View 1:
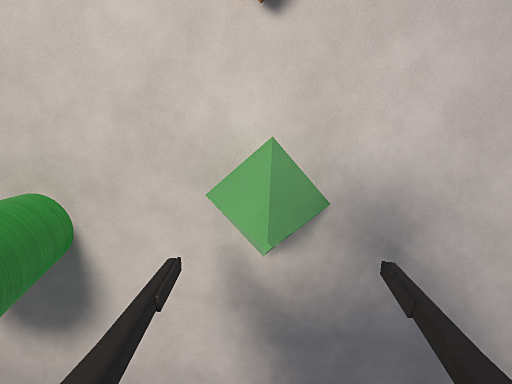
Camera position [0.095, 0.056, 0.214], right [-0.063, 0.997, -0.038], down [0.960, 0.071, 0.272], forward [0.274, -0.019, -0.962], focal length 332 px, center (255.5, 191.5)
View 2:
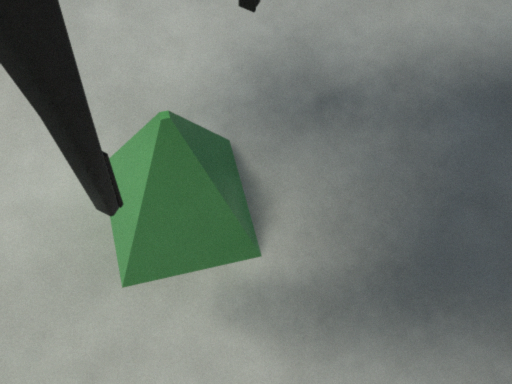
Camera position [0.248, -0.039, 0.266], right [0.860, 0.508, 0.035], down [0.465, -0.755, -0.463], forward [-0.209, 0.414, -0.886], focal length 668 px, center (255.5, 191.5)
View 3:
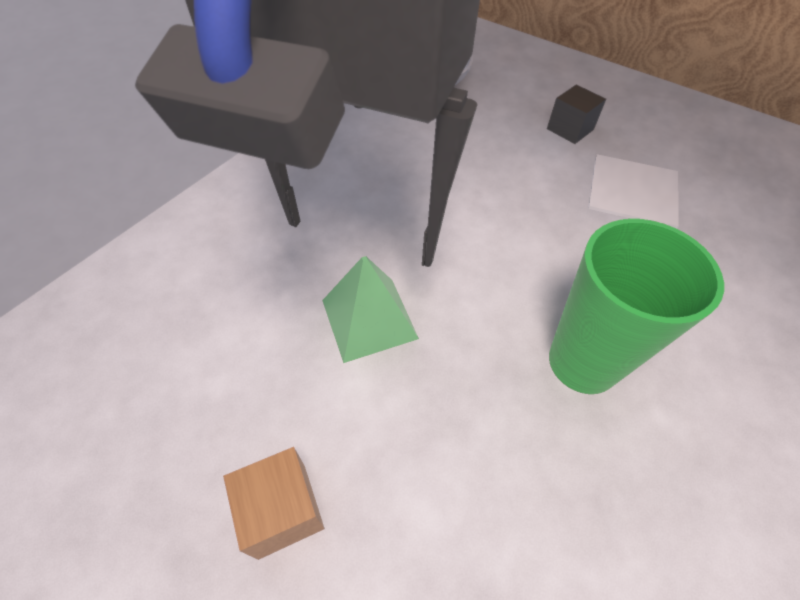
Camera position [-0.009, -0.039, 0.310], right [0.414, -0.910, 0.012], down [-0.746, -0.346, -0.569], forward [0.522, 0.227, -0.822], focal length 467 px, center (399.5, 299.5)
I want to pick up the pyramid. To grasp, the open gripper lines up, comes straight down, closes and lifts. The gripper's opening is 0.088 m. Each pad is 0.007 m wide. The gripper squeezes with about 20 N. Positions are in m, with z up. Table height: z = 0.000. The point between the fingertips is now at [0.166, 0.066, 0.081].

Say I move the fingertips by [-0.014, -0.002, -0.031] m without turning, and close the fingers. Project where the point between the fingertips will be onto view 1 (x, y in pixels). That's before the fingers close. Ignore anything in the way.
[276, 211]

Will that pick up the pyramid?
No.

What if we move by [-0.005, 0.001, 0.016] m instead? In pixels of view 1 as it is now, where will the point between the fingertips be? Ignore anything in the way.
[285, 272]

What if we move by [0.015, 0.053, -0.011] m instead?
[385, 290]

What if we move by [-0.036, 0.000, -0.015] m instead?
[285, 179]
